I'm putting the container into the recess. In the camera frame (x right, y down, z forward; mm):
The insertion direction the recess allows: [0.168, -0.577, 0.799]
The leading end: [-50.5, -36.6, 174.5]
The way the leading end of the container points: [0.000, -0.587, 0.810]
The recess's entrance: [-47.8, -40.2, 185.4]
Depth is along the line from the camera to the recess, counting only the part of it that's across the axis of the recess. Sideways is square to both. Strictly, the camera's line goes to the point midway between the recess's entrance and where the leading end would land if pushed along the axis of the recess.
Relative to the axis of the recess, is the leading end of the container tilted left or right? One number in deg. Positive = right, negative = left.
-6.8
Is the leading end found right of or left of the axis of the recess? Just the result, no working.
left
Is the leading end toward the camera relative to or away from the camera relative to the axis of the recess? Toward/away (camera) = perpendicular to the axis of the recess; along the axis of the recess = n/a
toward
